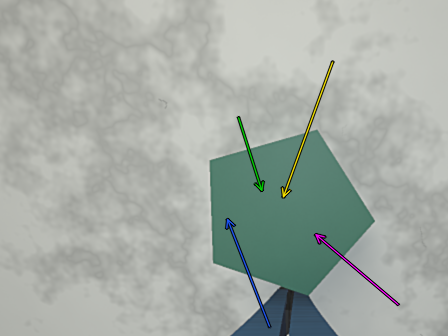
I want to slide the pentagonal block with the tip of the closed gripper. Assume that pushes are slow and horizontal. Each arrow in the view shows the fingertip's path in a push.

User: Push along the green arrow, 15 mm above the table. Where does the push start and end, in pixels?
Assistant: From [238, 117] to [261, 190]

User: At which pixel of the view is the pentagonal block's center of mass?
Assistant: [288, 204]

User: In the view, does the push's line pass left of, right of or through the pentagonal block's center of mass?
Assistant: Left of it

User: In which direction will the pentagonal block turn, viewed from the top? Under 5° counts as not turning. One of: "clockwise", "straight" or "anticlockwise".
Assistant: anticlockwise
